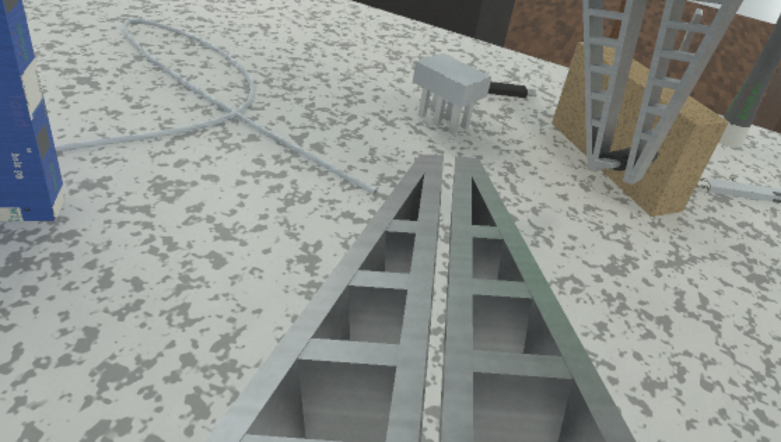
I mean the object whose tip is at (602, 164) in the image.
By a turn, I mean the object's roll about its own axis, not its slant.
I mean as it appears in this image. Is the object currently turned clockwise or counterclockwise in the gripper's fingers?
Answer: Counterclockwise
